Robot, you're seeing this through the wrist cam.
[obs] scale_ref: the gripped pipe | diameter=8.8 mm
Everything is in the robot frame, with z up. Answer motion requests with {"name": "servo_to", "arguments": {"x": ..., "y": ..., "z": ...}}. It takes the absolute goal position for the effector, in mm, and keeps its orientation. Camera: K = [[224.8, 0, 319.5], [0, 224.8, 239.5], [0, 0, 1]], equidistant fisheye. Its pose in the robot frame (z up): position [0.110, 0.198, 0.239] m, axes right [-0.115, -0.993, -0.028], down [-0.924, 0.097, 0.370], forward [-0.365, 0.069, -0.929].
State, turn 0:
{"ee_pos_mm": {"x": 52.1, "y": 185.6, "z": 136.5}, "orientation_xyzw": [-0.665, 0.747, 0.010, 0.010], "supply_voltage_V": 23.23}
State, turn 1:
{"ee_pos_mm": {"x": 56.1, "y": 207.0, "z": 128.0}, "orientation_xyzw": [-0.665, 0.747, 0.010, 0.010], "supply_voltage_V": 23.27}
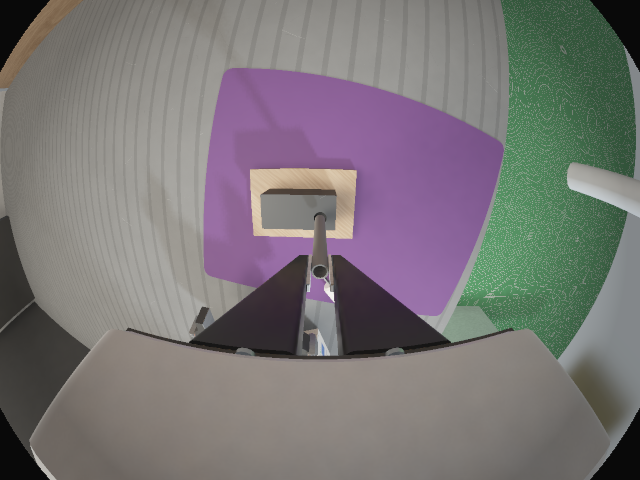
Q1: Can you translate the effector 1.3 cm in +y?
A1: {"name": "servo_to", "arguments": {"x": 56.1, "y": 220.0, "z": 128.0}}
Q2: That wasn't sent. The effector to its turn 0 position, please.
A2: {"name": "servo_to", "arguments": {"x": 52.1, "y": 185.6, "z": 136.5}}
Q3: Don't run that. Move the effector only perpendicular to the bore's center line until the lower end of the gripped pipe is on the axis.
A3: {"name": "servo_to", "arguments": {"x": 54.9, "y": 207.1, "z": 128.0}}
